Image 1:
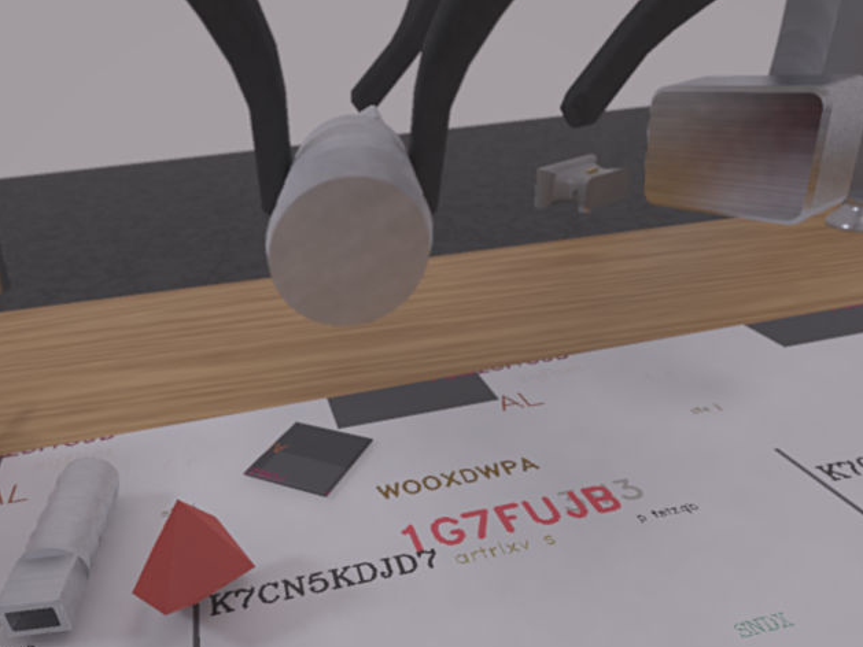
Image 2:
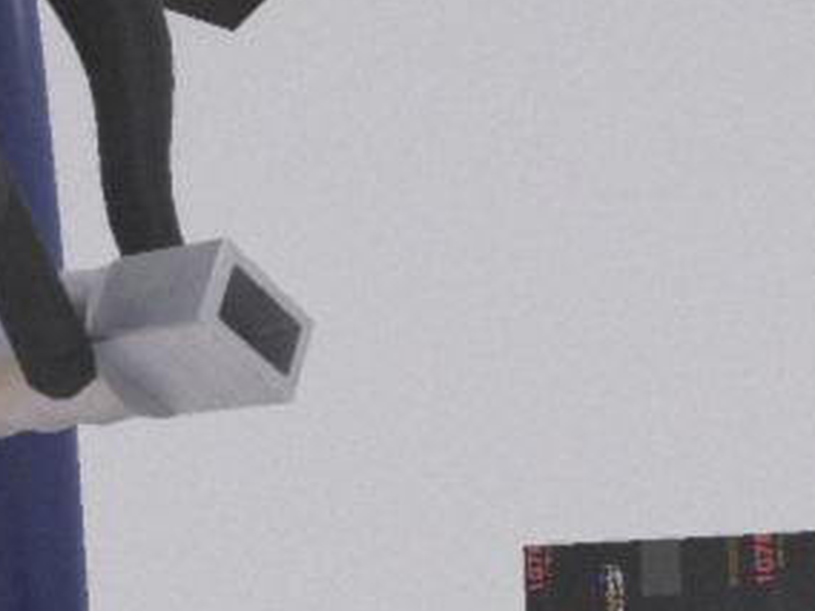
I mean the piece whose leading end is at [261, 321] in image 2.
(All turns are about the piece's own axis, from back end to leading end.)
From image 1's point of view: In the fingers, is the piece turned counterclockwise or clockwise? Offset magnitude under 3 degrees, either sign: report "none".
Counterclockwise
